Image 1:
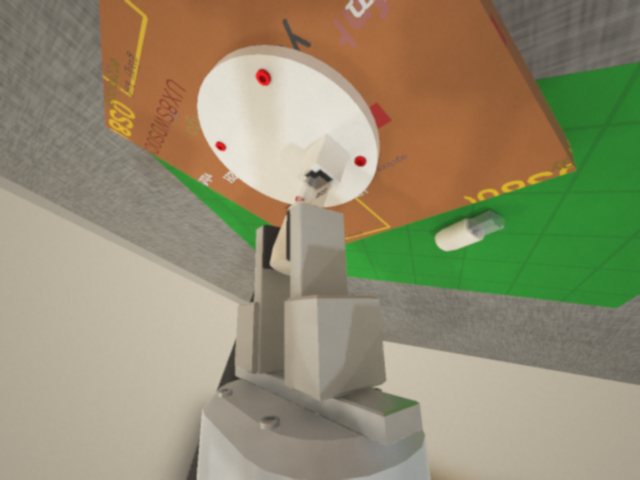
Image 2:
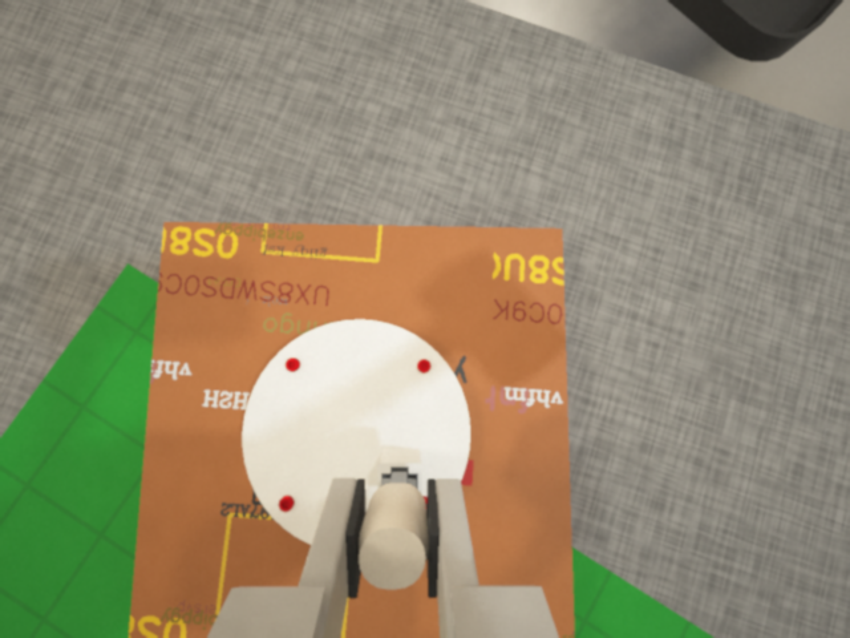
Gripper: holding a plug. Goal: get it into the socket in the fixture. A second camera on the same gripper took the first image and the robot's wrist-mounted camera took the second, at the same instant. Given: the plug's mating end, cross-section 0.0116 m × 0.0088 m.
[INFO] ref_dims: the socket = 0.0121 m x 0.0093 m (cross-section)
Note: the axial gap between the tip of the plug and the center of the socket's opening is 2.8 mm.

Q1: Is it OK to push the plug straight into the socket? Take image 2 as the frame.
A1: Yes. It's lined up and straight, so slide it straight in.
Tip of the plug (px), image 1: (317, 185)
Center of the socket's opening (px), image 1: (318, 180)
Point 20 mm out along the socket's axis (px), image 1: (305, 216)
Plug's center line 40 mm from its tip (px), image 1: (288, 266)
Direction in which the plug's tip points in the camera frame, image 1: [0.26, -0.85, 0.46]
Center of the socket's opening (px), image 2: (399, 484)
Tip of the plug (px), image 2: (399, 488)
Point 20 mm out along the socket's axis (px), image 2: (396, 510)
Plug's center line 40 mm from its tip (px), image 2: (392, 555)
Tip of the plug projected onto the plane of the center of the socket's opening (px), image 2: (399, 485)
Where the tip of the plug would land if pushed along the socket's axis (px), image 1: (318, 180)
